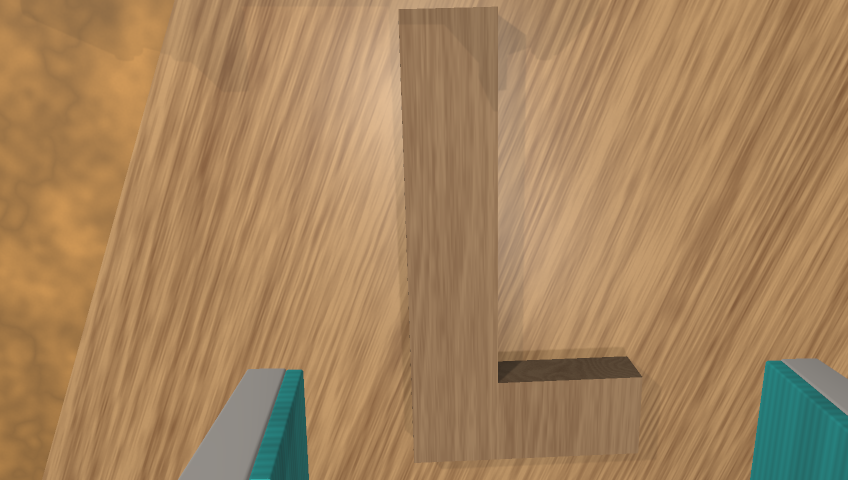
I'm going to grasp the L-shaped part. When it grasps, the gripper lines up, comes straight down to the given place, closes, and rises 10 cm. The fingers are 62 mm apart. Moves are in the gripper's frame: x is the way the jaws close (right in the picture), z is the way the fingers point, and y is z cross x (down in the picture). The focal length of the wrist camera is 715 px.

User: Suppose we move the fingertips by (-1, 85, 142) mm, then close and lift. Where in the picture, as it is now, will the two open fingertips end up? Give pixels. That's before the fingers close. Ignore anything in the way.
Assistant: (364, 437) and (536, 434)

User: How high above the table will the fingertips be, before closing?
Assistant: 7 mm

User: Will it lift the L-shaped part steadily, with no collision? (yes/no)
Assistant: no

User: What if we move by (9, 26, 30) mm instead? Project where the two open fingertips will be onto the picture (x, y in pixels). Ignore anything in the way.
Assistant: (382, 475) and (710, 467)

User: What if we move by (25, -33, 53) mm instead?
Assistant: (457, 143) and (768, 140)
